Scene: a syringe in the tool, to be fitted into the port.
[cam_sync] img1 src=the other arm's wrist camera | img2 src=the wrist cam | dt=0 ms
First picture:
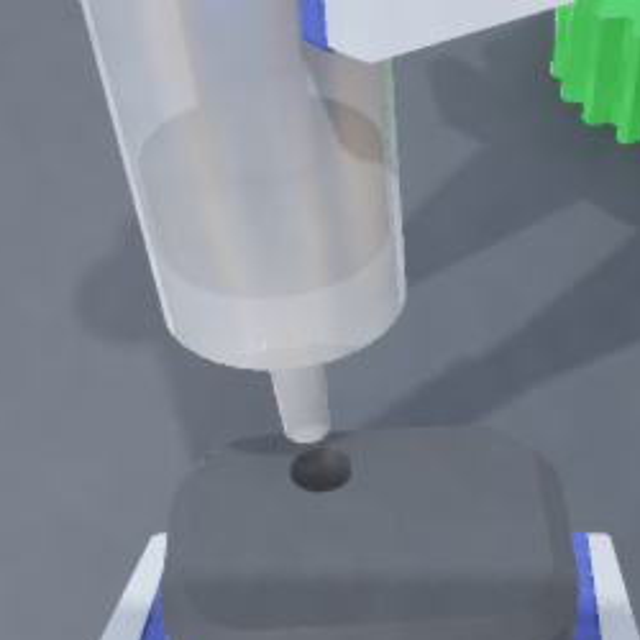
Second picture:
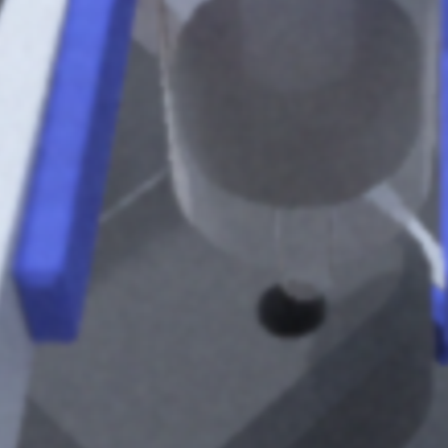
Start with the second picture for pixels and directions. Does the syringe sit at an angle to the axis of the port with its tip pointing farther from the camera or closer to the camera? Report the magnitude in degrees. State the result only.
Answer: 0 degrees
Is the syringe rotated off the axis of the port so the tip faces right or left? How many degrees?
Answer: 2 degrees left
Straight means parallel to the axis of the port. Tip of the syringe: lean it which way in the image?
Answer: Right
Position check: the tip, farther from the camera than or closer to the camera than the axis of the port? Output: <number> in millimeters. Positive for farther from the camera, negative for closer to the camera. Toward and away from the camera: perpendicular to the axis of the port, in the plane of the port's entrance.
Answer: -0.3
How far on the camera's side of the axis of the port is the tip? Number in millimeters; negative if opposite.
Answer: 0.3
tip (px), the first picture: (307, 428)
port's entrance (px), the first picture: (321, 469)
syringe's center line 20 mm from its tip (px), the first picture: (269, 197)
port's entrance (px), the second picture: (291, 309)
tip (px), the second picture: (306, 279)
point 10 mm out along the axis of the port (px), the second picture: (283, 222)
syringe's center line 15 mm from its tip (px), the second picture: (301, 140)
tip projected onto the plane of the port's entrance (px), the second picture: (309, 310)
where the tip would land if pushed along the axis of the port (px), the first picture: (312, 461)
